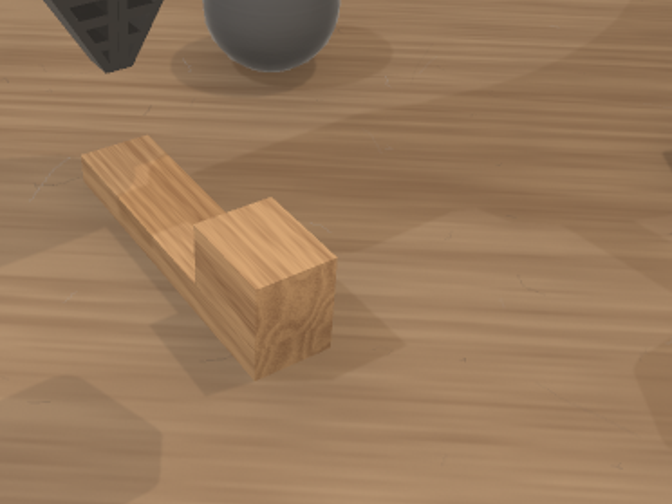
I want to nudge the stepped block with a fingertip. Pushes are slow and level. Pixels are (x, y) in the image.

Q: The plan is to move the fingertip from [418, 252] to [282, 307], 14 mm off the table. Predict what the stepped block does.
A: It slides, and turns clockwise by about 25° (seen from above).
